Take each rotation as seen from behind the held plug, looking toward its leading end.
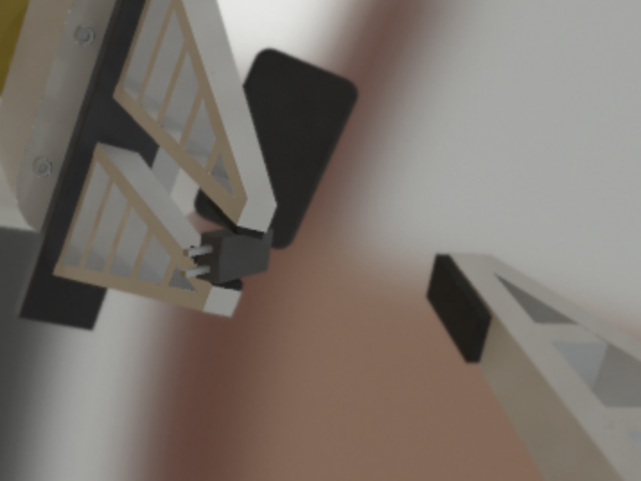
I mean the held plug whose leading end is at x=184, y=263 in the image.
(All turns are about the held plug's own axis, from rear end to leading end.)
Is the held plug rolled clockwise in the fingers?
Yes
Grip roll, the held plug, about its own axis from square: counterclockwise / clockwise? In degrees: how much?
15° clockwise
